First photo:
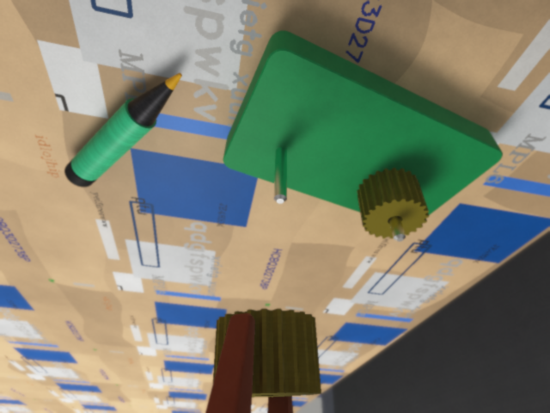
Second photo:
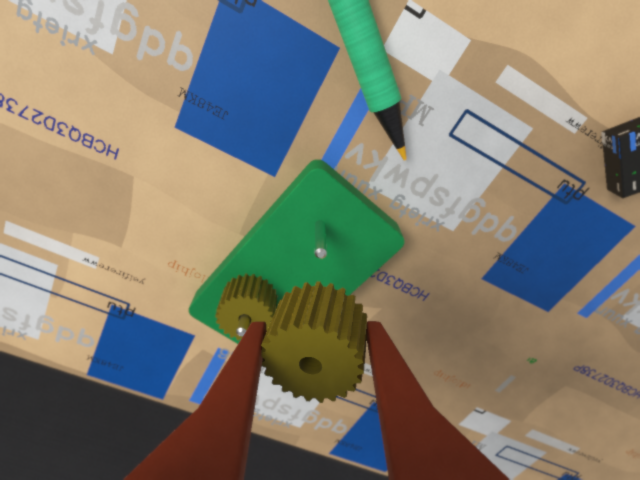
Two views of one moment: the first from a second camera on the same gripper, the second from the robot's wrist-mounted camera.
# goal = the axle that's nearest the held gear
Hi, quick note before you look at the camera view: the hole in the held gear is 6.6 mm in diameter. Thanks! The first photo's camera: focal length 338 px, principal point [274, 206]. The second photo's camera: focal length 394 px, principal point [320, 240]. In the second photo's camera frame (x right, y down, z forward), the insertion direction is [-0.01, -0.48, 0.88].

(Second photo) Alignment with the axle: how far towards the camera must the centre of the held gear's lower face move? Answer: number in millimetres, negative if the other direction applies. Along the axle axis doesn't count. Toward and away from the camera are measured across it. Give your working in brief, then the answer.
The second photo: leading end at [321, 319], axle at [320, 254]
The first photo: leading end at [266, 321], axle at [280, 201]
Let g be the gap along the axis, d the offset away from the second photo's camera, and s the offset to the right in the second photo
s ≈ -0.1 mm
In the second photo it looks 20.7 mm out along the axis: 0.51 g + 0.86 d = 20.7
In the first photo it looks 36.1 mm out along the axis: 0.75 g - 0.2 d - 0.63 s = 36.1
Solving: g = 47.0 mm, d = -3.8 mm
Final answer: -3.8
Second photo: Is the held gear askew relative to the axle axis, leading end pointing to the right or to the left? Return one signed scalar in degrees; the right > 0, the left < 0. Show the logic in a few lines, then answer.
Leading end at [321, 319]
10 mm back along its center line: [316, 341]
If it were straight, that would be at [322, 342]
The difference has a component of 5.8 px to the left
At about 3.37 px/mm, that's 5.8 / 3.37 = 1.7 mm
Its rear end leans asin(1.7 / 10) = 10° that way, so its leading end points to the right
Final answer: +10
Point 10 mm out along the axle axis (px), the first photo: [279, 221]
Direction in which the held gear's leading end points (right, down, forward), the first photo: [-0.02, -0.86, 0.51]
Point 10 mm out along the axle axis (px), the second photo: [321, 267]
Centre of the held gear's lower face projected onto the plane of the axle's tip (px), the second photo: [320, 247]
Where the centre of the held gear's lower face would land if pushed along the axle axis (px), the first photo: [271, 203]
